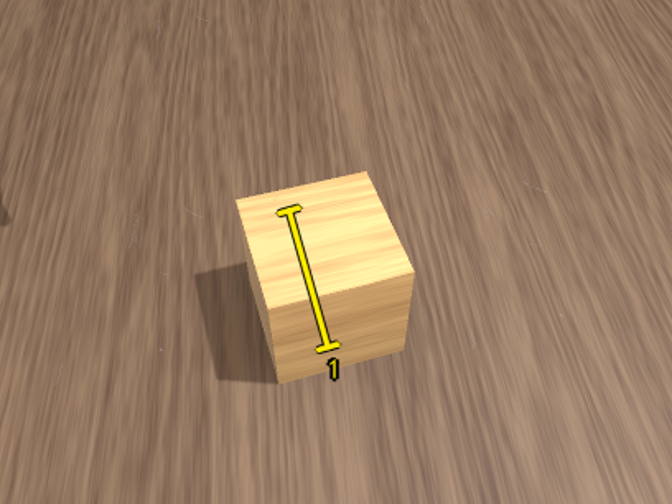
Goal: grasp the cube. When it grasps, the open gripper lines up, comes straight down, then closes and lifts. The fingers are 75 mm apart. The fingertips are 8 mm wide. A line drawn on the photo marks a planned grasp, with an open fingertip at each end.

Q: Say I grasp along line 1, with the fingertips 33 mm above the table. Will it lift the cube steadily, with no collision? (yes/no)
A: yes
